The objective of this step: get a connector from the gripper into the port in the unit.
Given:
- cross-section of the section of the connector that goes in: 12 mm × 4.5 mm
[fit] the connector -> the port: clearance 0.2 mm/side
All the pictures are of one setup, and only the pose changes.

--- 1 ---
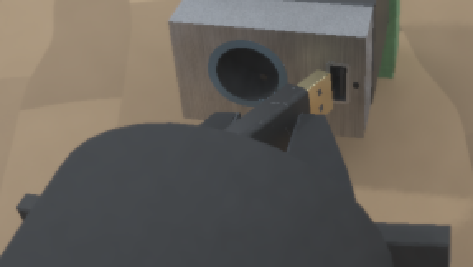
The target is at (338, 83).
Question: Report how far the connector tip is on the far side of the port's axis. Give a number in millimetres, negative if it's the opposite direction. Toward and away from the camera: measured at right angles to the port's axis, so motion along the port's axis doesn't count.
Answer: +1

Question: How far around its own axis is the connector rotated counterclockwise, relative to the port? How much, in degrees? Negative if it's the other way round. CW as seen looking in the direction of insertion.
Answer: +6

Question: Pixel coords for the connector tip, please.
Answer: (325, 89)

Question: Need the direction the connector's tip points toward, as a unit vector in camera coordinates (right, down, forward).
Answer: [0.67, -0.40, 0.62]

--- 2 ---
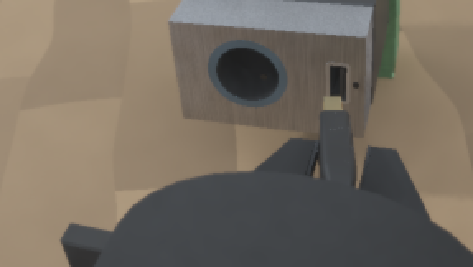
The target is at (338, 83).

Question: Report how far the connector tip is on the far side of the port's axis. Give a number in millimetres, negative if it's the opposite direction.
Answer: -2

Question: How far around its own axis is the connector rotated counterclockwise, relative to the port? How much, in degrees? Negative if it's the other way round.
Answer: 0

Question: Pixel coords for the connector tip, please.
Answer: (332, 116)

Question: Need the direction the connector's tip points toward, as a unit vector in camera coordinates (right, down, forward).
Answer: [0.11, -0.33, 0.94]

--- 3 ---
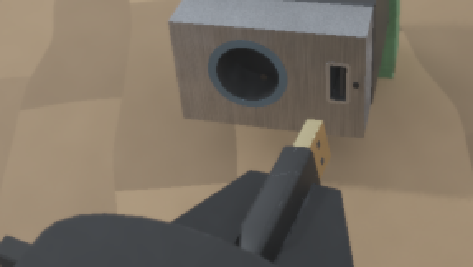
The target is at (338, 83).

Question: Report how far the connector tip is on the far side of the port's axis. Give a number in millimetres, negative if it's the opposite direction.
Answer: -3

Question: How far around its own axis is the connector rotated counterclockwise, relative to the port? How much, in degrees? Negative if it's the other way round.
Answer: +10

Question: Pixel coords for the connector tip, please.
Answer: (319, 137)

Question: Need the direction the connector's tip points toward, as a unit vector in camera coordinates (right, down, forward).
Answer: [0.41, -0.52, 0.75]

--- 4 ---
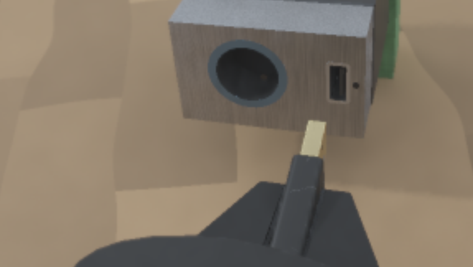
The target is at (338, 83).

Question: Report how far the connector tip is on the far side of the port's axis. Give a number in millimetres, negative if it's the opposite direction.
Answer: -3

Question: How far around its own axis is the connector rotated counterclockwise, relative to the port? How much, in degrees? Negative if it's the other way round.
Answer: -1

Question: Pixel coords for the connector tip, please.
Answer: (317, 135)

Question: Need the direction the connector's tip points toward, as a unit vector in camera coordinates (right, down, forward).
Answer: [0.26, -0.67, 0.69]

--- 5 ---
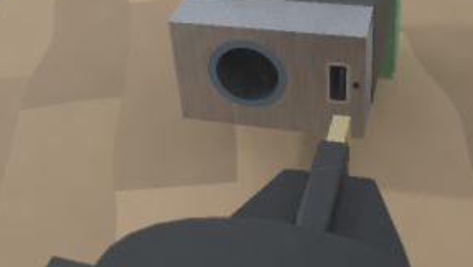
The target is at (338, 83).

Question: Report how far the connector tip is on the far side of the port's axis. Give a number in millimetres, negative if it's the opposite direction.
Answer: -2

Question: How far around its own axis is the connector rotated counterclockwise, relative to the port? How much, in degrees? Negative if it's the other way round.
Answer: 0

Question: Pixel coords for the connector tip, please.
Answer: (341, 133)

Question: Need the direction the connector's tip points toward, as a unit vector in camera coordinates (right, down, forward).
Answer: [0.30, -0.51, 0.81]

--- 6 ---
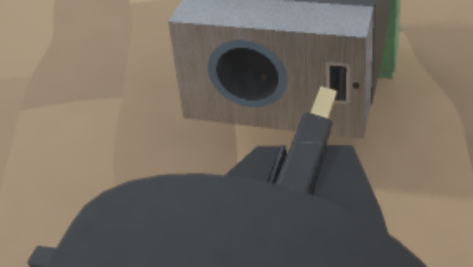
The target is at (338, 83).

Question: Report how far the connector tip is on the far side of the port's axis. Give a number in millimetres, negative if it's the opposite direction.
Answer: -6

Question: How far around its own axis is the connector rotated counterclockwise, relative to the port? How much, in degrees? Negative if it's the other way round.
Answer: -12

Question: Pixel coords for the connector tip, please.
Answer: (324, 104)

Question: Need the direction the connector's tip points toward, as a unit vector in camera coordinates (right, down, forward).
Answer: [0.34, -0.56, 0.76]

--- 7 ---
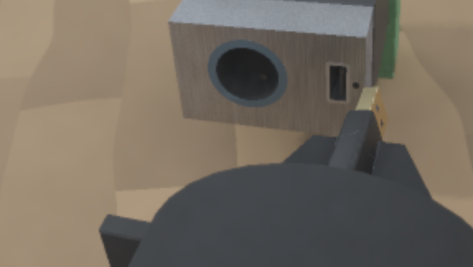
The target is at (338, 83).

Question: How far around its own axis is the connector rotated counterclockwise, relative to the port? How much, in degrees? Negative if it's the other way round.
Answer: +16

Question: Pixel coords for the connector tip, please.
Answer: (376, 103)

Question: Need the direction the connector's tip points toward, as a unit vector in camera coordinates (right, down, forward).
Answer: [0.37, -0.53, 0.76]

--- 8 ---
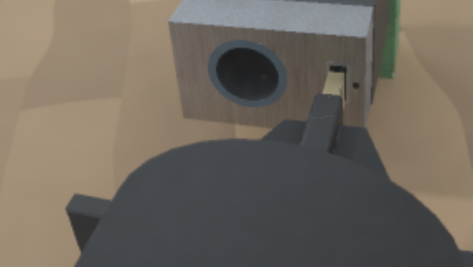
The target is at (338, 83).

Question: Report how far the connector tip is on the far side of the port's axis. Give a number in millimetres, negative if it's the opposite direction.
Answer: 0

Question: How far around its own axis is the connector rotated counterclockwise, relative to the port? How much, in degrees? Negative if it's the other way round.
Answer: 0

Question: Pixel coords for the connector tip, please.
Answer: (336, 89)

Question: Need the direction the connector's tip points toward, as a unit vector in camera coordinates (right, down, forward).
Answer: [0.29, -0.53, 0.80]
